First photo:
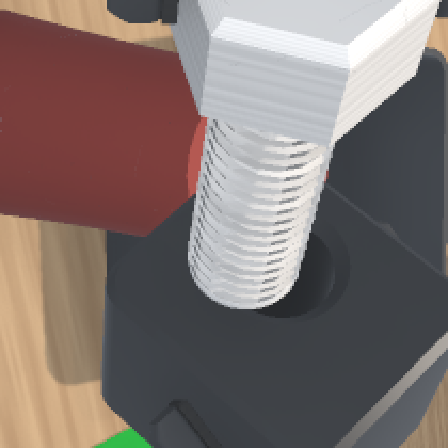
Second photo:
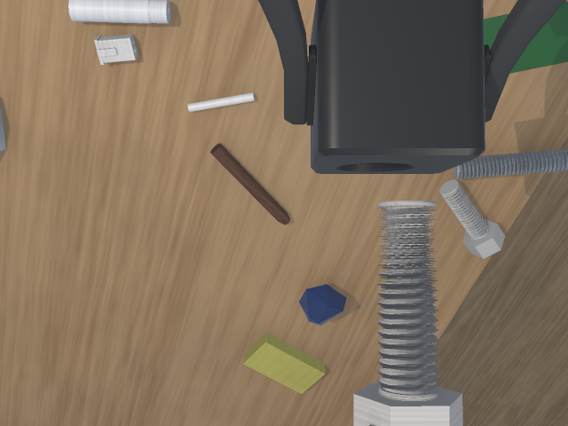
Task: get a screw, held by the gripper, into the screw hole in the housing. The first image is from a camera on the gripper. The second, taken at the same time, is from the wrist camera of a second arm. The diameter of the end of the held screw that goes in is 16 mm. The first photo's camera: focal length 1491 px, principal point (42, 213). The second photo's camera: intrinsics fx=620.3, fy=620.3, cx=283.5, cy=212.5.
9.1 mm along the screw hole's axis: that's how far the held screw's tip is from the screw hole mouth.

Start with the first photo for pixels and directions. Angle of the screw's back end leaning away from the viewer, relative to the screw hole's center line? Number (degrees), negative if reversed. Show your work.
If it were straight, the screw would be seen about 30° from end-on
It's seen about 30° from end-on
Its back end leans 30 - 30 = 0°
Final answer: 0

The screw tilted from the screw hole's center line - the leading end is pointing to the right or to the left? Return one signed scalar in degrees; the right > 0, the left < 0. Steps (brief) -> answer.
Leading end at (242, 263)
50 mm back along its center line: (288, 46)
If it were straight, that would be at (286, 45)
The difference has a component of 2.4 px to the right
At about 8.9 px/mm, that's 2.4 / 8.9 = 0.3 mm
Its back end leans asin(0.3 / 50) = 0° that way
Final answer: 0

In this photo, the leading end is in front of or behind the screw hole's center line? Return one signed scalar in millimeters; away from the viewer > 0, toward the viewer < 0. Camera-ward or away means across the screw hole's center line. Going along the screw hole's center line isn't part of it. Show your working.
The first photo: leading end at (242, 263), screw hole at (280, 261)
The second photo: leading end at (407, 202), screw hole at (374, 167)
Let g be the gap along the axis, d the offset away from the first photo's camera, and s the offset to the right in the first photo
s ≈ -5.2 mm
In the first photo it looks -1.5 mm out along the axis: 0.51 g + 0.86 d + 0.02 s = -1.5
In the second photo it looks 9.3 mm out along the axis: 0.99 g + 0.04 d - 0.1 s = 9.3
Solving: g = 9.2 mm, d = -7.1 mm
Final answer: -7.1
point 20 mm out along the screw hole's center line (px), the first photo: (297, 189)
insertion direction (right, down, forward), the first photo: [0.02, 0.52, 0.85]
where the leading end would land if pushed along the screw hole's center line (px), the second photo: (406, 168)
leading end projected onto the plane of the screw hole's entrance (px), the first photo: (236, 293)
